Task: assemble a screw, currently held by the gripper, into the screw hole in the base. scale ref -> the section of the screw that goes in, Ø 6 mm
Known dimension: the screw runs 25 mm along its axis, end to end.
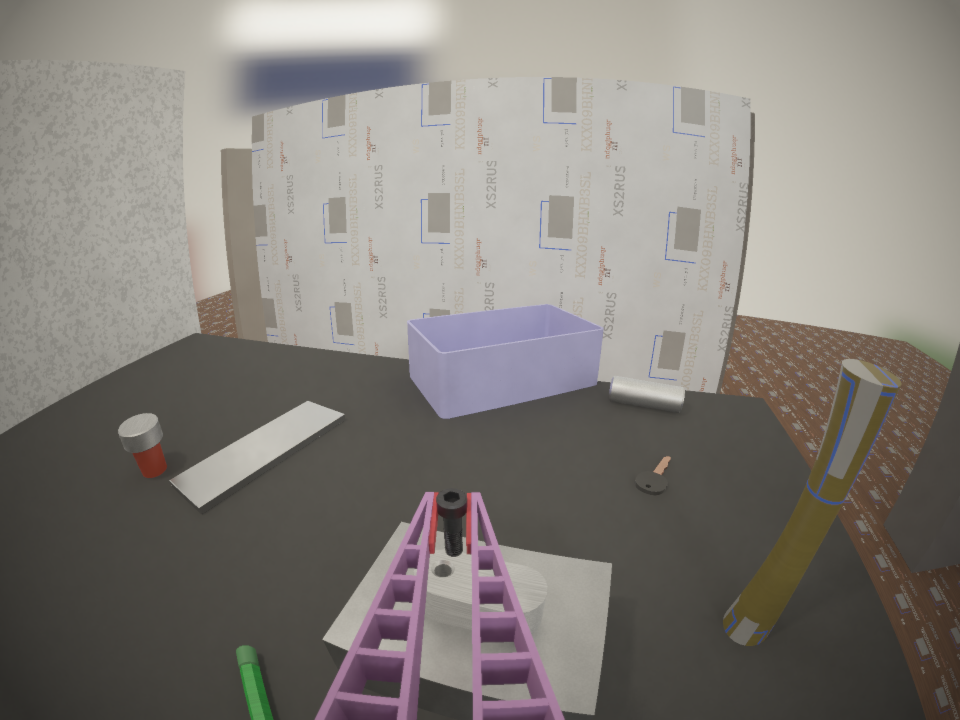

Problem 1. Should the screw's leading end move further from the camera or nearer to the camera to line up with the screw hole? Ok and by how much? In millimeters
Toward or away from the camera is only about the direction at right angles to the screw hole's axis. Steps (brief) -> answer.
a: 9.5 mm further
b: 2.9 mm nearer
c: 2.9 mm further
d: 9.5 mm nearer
Leading end at (454, 550), screw hole at (442, 568)
Gap along the axis ≈ 20.6 mm
Pushed straight in, it lands at (455, 587)
Its miss has a component of 19.3 px nearer to the camera
Scale that way ≈ 2.03 px/mm
Offset = 19.3 / 2.03 = 9.5 mm
=> a

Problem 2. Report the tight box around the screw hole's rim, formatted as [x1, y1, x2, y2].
[434, 562, 451, 575]

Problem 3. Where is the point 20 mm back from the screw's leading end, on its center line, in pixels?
(452, 508)

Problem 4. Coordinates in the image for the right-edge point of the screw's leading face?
(462, 550)

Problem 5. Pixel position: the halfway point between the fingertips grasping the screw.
(452, 498)

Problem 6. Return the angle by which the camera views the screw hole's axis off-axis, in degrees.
40 degrees

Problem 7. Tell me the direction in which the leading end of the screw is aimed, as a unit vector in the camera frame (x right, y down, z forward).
[-0.01, 0.93, 0.38]
